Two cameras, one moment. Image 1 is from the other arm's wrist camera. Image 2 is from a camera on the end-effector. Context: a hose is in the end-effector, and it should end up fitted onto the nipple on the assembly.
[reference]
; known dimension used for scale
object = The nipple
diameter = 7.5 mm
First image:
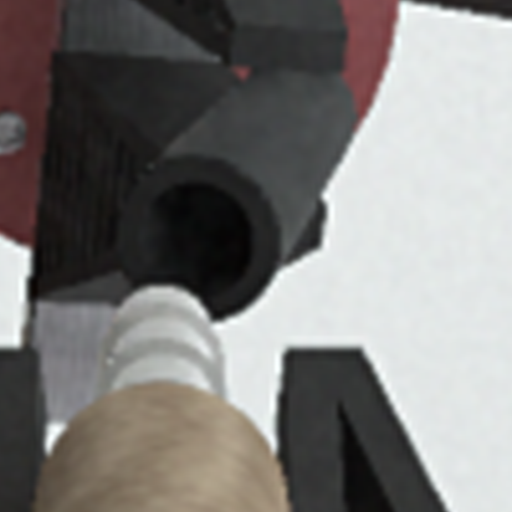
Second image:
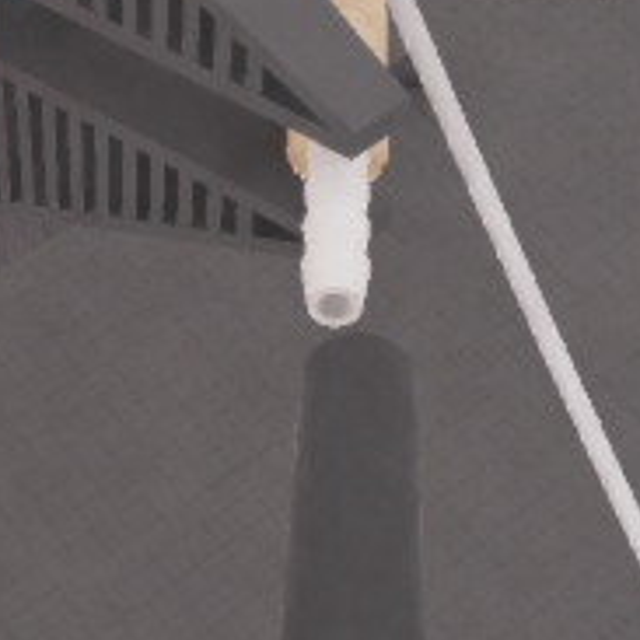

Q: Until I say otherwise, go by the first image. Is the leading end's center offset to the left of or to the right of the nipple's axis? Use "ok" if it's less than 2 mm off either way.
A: right

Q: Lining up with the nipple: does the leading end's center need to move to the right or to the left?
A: left

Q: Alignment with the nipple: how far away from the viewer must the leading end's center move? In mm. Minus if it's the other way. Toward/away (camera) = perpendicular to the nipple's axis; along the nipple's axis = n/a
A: 2.3

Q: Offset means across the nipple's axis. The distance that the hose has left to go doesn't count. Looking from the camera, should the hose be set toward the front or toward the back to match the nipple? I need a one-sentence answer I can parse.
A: It should be set toward the back.

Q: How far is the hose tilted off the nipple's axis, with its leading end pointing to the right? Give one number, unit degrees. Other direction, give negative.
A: -11

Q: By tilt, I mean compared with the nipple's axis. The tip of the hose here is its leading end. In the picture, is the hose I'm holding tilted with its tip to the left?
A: Yes

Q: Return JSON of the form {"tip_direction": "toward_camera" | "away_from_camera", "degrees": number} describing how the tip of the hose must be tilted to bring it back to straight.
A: {"tip_direction": "away_from_camera", "degrees": 2}
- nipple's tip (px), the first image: [161, 332]
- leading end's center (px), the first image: [196, 240]
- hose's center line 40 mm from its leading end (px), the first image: [279, 135]
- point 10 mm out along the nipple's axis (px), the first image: [161, 286]
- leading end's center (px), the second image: [358, 380]
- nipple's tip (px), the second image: [334, 306]
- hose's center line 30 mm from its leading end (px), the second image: [353, 594]
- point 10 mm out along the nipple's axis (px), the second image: [333, 374]
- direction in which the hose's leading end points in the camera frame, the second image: [0.02, -0.53, 0.85]
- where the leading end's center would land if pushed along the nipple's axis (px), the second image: [359, 292]
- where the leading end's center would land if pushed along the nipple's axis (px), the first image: [200, 295]

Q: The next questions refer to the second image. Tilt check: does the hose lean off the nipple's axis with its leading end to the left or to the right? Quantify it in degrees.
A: right, 1°
